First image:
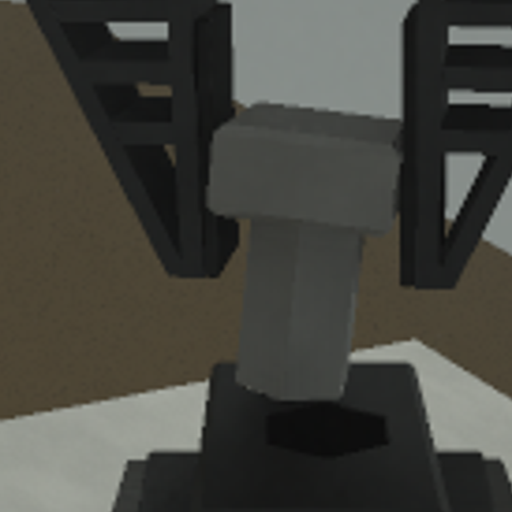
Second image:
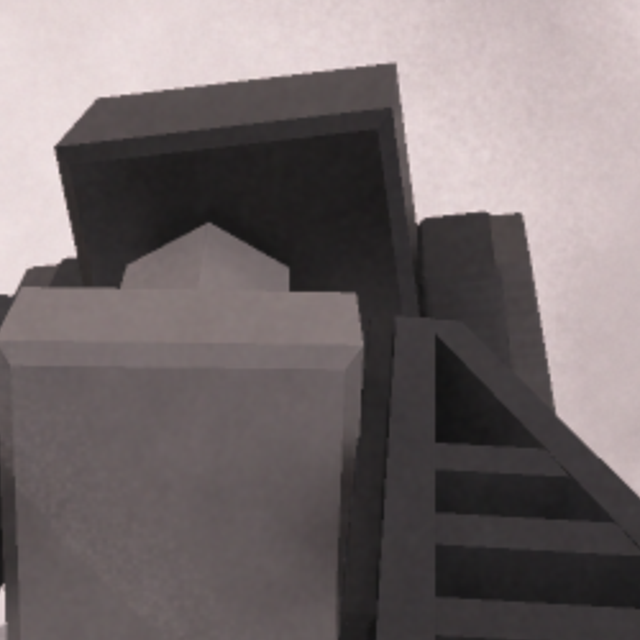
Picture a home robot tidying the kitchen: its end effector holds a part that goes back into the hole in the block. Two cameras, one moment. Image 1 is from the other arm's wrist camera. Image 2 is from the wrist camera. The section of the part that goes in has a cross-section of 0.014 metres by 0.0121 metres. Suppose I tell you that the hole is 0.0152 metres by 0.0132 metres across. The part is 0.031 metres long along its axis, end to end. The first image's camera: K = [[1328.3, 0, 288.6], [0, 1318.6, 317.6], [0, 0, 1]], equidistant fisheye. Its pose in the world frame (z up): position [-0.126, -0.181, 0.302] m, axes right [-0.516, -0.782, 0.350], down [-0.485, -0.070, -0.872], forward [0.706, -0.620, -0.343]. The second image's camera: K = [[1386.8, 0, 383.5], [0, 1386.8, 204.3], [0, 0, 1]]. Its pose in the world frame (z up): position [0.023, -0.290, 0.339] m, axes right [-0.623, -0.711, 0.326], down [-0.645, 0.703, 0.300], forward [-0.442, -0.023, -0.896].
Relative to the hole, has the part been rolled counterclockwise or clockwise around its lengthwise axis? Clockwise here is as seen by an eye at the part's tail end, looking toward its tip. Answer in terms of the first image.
Clockwise
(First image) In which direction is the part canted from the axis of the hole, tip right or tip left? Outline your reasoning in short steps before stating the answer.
Tip at [292, 382]
30 mm back along its center line: [319, 130]
If it were straight, that would be at [292, 130]
The difference has a component of 27.0 px right
At about 9.08 px/mm, that's 27.0 / 9.08 = 3.0 mm
Its tail end leans asin(3.0 / 30) = 6° that way, so its tip points left
So: Left
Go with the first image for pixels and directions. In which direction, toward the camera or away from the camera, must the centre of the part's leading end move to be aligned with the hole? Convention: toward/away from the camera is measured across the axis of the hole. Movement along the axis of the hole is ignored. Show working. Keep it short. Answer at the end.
The first image: tip at [292, 382], hole at [327, 429]
The second image: tip at [208, 308], hole at [279, 398]
Let g be the gap along the axis, d the offset away from the first image's camera, and s the offset to the right in the first image
s ≈ -4.0 mm
In the first image it looks 5.4 mm out along the axis: 0.91 g + 0.41 d + 0.01 s = 5.4
In the second image it looks -5.5 mm out along the axis: 0.46 g - 0.84 d - 0.29 s = -5.5
Solving: g = 1.9 mm, d = 9.0 mm
So: Toward
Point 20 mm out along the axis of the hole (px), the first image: [328, 257]
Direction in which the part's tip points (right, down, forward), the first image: [-0.10, 0.95, 0.31]
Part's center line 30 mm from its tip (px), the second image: [180, 505]
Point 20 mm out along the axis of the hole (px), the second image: [249, 536]
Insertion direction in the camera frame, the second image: [0.03, -0.32, 0.95]
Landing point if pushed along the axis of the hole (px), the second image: [212, 298]
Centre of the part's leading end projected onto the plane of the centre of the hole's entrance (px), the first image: [291, 398]
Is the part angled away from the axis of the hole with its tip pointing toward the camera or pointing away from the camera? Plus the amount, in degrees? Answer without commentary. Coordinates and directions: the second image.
Away, 3°
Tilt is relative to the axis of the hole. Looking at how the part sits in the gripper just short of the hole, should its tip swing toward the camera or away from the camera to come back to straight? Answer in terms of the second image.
Its tip should swing 3° toward the camera.
